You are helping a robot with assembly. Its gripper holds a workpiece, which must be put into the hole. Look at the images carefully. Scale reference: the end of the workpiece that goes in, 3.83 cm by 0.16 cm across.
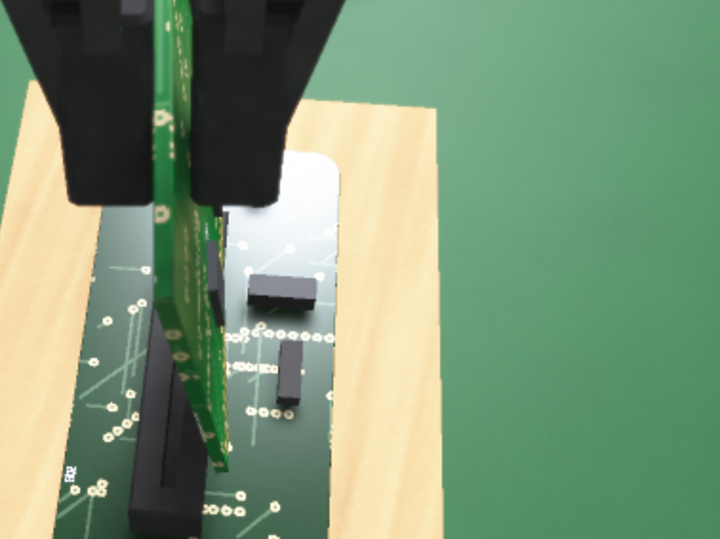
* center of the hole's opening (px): (182, 349)
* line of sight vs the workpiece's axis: 30°
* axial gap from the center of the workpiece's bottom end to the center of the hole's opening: 4.2 mm
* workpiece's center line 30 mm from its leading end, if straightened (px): (236, 131)
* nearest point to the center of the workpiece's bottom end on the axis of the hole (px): (182, 331)
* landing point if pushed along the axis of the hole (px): (217, 346)
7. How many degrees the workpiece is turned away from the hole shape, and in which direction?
5° counterclockwise
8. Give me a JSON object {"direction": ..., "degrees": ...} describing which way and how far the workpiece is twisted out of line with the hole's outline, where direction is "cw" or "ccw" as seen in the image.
{"direction": "ccw", "degrees": 5}
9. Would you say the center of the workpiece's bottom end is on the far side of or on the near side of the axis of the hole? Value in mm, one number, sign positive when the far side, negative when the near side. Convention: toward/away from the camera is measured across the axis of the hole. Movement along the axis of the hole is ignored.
+0.8
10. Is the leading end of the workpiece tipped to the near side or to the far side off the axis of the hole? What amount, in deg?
far side, 6°
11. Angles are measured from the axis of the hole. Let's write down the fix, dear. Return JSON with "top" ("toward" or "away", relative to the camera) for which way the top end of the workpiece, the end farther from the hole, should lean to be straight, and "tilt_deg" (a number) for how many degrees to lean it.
{"top": "away", "tilt_deg": 6}
